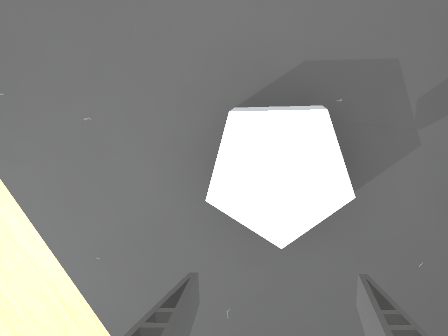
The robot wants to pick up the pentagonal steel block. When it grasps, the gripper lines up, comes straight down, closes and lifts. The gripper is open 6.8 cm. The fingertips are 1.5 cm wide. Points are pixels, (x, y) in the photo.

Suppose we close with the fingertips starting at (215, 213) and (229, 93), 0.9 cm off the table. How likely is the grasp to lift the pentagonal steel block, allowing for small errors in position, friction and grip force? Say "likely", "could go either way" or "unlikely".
could go either way
